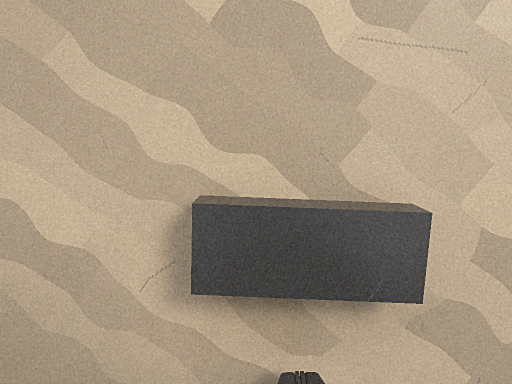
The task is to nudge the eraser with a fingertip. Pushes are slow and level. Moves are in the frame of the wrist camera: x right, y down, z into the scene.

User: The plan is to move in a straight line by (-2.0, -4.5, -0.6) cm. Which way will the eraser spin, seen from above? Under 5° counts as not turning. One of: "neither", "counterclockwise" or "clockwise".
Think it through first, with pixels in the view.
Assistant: The push goes from (299, 377) to (224, 218).
In the view, it goes mostly up.
The center of mass is at (306, 247).
The push's line passes left of the center of mass.
Pushing up, left of the center of mass, turns it clockwise.
Answer: clockwise
